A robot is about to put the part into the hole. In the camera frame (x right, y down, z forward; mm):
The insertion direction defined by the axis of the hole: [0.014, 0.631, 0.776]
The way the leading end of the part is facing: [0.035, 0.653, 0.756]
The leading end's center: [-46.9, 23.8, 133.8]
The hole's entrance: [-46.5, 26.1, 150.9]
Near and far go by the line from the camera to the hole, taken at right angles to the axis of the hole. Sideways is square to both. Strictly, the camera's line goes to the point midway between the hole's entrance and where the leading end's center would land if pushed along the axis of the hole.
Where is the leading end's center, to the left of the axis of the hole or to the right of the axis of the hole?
left

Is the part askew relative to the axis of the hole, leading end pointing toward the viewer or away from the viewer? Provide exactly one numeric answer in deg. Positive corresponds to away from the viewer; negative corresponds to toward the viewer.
-2

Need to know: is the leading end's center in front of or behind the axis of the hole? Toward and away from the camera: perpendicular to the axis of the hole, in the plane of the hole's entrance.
in front

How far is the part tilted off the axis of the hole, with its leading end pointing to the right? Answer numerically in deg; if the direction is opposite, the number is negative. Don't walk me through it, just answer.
0
